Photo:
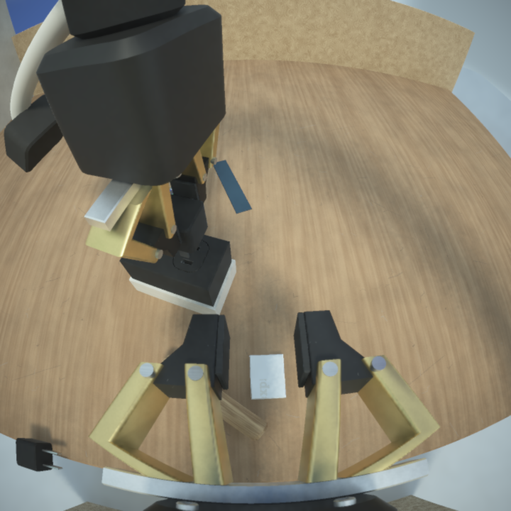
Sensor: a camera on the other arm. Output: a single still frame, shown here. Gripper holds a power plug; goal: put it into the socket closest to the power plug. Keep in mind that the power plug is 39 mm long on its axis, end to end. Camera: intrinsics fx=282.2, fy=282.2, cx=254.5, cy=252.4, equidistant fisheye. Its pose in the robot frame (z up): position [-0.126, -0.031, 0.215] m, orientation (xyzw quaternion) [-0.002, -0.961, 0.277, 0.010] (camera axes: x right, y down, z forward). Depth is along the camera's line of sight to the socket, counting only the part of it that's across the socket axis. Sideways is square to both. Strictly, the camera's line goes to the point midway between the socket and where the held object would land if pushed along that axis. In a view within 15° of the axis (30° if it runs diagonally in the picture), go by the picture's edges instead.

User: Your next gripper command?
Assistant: It's lined up and straight, so guide it straight in.

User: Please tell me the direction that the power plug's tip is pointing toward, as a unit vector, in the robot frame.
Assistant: [0.00, 0.00, -1.00]

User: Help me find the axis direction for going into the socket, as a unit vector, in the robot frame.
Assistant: [0.00, 0.00, -1.00]

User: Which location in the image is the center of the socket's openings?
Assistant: (190, 254)

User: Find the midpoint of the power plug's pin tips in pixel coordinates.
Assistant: (189, 248)

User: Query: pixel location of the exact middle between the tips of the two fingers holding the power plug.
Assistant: (179, 222)

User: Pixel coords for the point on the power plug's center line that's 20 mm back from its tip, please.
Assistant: (183, 231)

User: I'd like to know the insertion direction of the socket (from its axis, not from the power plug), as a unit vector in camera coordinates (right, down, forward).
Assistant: [-0.02, 0.53, 0.85]

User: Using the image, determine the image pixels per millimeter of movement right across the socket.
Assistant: 1.4

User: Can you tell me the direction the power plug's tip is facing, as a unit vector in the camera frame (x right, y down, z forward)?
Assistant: [-0.02, 0.53, 0.85]

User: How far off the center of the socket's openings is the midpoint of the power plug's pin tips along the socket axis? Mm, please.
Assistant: 7.2 mm

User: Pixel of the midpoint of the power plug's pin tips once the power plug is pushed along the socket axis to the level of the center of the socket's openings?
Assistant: (190, 254)

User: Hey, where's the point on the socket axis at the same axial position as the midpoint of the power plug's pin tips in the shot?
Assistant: (189, 248)

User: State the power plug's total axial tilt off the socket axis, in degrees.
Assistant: 0
